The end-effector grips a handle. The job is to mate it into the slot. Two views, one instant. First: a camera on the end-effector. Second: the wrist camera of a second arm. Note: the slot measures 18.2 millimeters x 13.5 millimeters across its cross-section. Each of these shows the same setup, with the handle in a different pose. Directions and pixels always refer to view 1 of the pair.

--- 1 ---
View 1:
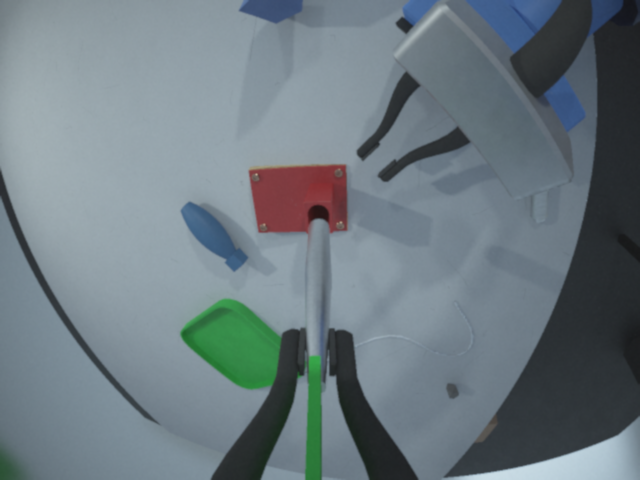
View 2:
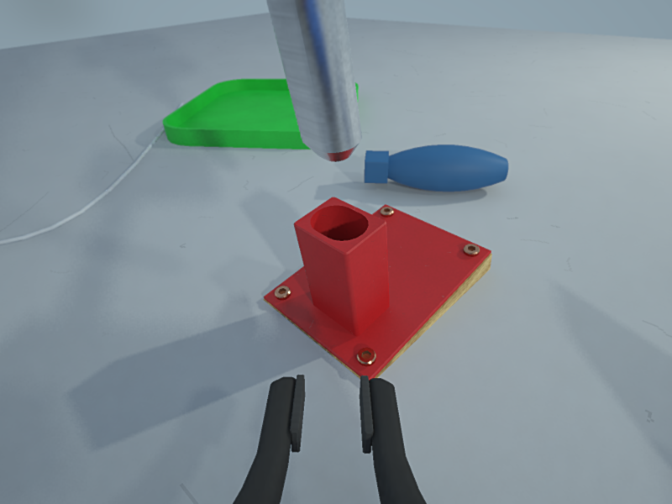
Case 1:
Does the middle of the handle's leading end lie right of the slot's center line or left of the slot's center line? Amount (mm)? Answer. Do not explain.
Right, 1 mm
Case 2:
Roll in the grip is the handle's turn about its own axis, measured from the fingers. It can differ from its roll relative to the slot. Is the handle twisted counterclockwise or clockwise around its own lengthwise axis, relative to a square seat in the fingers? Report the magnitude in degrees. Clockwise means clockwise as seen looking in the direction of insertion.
Counterclockwise, 1.8°
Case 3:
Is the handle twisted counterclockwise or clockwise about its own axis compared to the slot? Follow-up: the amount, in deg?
Clockwise, 2.6°
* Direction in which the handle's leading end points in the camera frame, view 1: [0.00, -0.48, 0.88]

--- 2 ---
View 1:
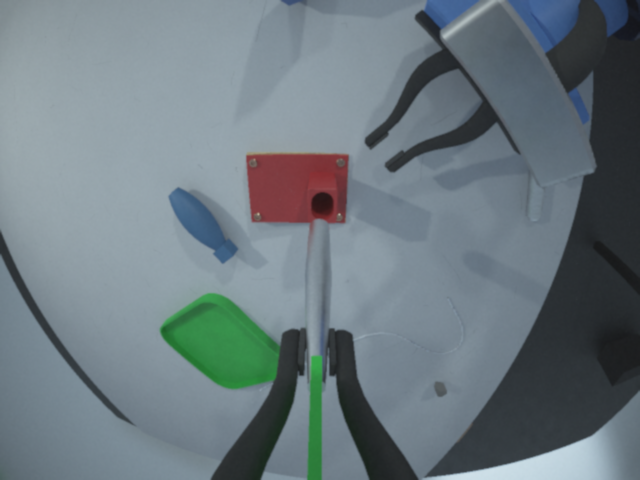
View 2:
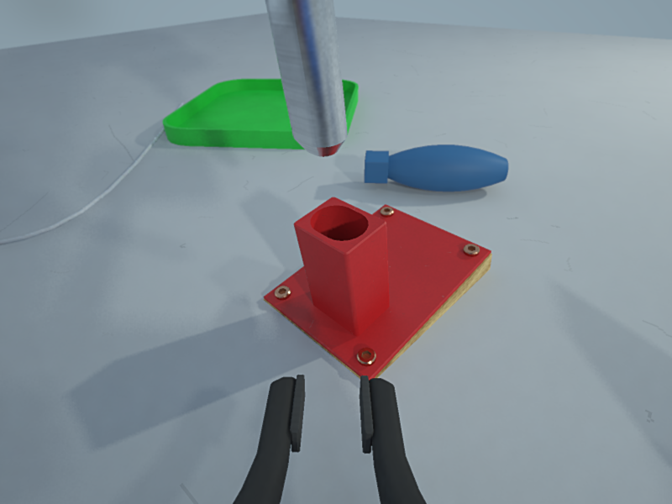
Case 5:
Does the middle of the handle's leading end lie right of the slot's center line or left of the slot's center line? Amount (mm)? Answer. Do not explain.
Left, 2 mm
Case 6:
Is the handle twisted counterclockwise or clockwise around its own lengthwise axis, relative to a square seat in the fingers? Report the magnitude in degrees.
Counterclockwise, 0.4°
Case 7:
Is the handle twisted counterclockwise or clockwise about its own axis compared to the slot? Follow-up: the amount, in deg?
0.0°
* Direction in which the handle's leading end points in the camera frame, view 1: [0.00, -0.48, 0.88]

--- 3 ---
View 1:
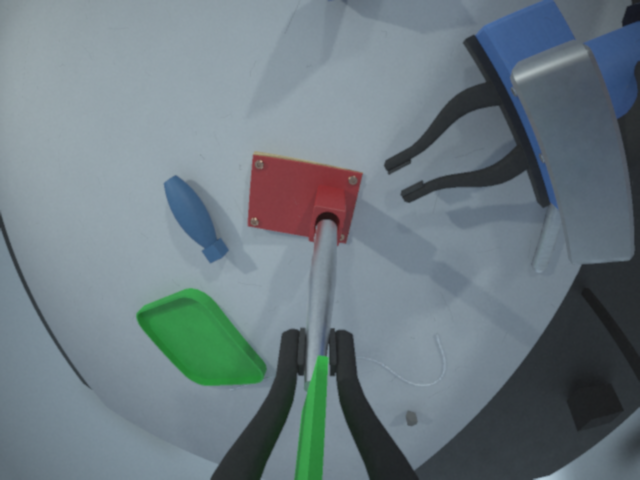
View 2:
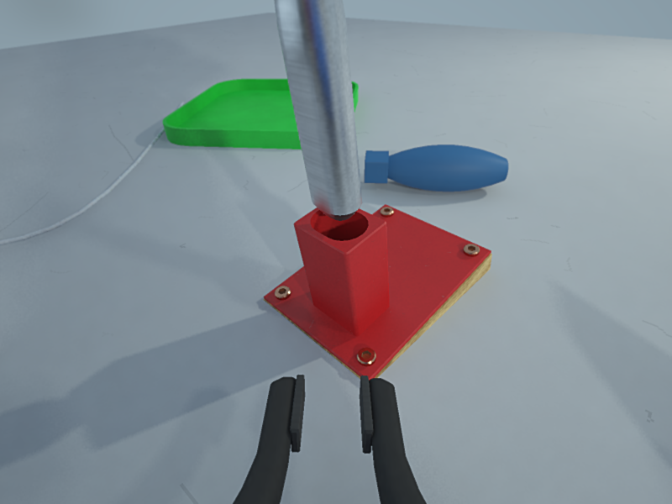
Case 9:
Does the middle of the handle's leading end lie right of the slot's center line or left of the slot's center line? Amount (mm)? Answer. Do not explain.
0 mm
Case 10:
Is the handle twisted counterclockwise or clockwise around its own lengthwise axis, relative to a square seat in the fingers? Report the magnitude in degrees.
Clockwise, 8.8°
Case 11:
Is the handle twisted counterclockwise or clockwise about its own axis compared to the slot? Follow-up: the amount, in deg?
0.0°
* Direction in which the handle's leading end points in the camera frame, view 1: [0.05, -0.47, 0.88]

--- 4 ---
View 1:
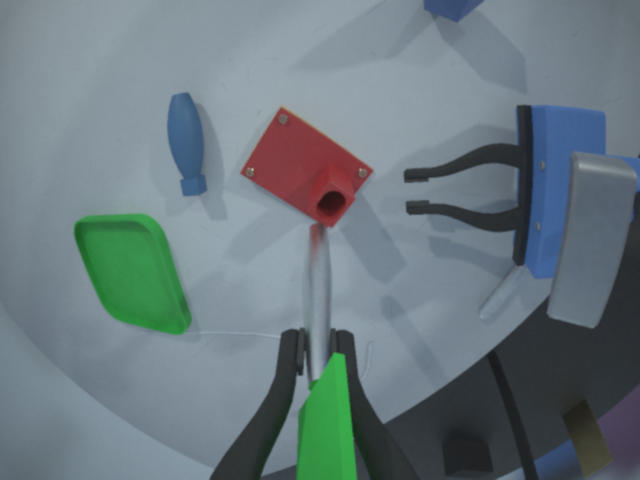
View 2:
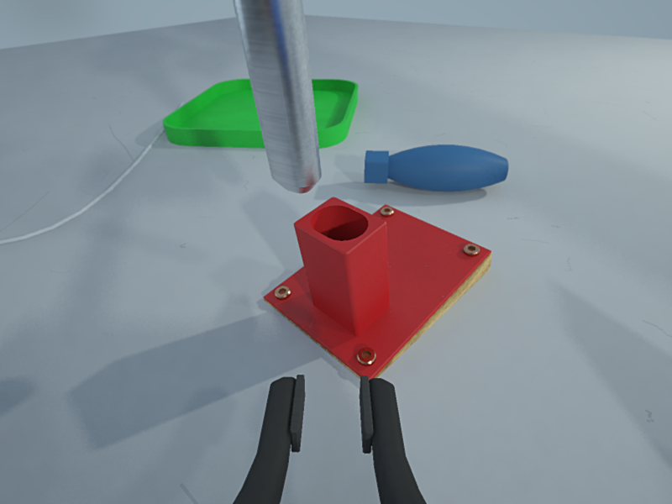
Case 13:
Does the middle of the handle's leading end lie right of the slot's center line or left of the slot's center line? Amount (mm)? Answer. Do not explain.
Left, 8 mm
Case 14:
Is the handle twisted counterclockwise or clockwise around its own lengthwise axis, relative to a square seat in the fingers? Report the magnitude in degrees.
Clockwise, 17.7°
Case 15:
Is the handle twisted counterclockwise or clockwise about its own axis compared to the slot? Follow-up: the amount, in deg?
Counterclockwise, 16.1°
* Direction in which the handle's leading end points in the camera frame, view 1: [-0.02, -0.45, 0.89]

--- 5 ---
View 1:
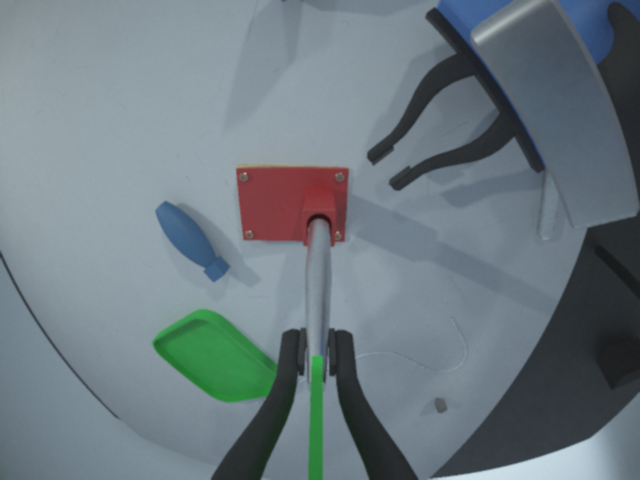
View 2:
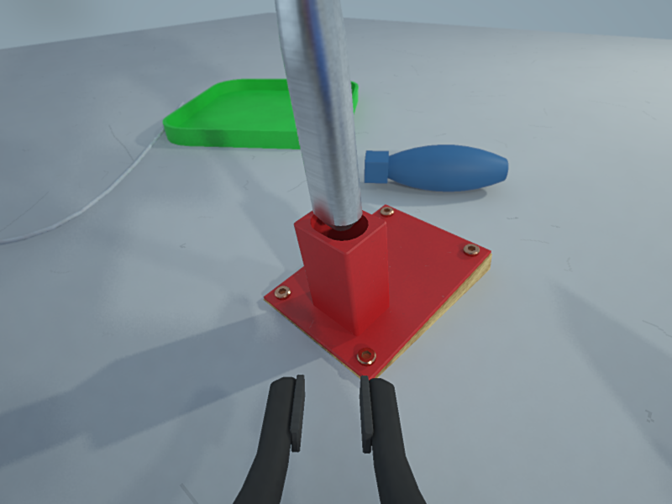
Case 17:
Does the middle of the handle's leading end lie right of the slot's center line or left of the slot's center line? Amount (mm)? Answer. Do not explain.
0 mm
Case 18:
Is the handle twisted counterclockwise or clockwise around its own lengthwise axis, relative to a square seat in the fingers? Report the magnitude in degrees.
0.0°
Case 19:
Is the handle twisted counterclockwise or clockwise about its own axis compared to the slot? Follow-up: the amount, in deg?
0.0°
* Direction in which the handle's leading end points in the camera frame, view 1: [0.00, -0.48, 0.88]

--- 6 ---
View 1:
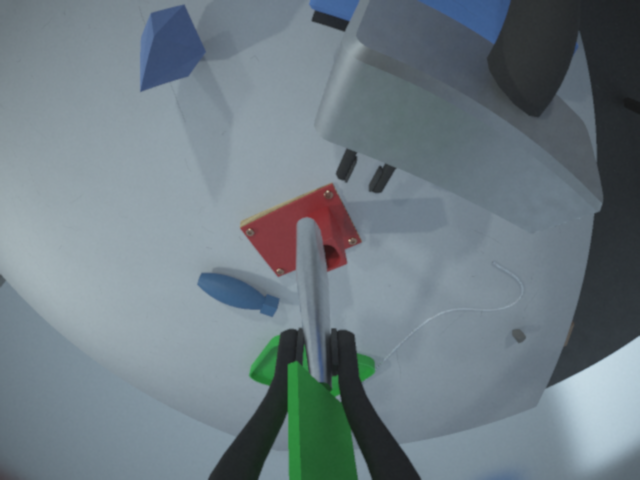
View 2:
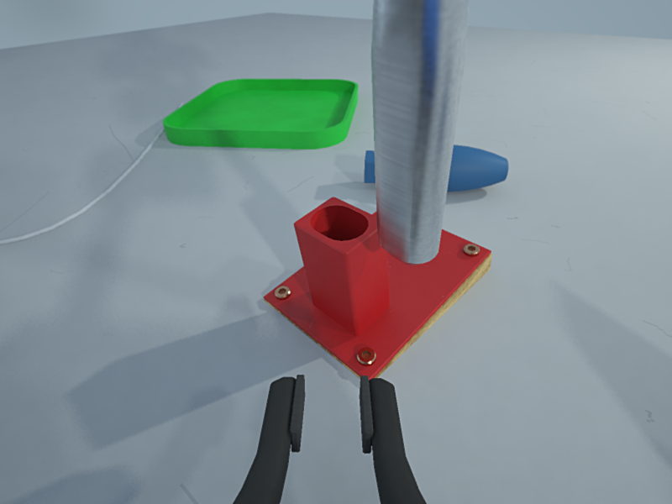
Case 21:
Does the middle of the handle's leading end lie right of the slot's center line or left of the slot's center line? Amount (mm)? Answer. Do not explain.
Left, 9 mm
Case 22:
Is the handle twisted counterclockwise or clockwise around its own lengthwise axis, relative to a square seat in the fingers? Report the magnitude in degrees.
Counterclockwise, 27.6°
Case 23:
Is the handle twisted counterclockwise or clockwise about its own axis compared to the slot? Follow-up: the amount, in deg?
Counterclockwise, 0.2°
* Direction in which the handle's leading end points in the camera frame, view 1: [-0.07, -0.49, 0.87]
